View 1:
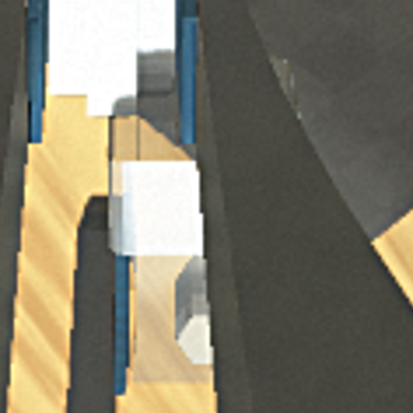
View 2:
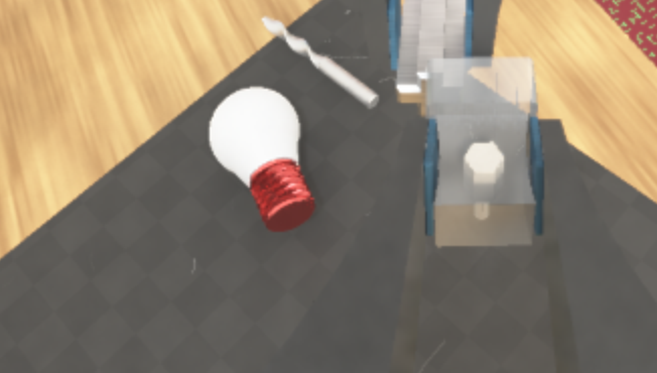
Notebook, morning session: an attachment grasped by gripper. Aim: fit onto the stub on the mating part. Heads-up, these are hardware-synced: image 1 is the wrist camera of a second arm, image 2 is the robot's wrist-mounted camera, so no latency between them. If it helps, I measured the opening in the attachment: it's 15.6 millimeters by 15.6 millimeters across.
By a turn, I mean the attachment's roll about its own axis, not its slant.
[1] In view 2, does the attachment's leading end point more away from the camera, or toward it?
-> Away
